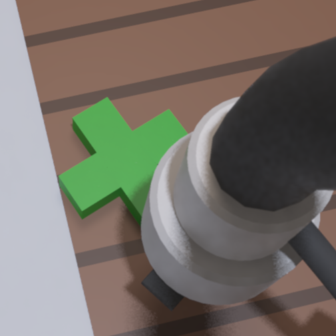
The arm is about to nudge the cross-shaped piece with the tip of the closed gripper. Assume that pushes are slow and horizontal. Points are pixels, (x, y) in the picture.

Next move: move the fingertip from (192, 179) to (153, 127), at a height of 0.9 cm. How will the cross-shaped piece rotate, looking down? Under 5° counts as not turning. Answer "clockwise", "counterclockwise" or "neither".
counterclockwise
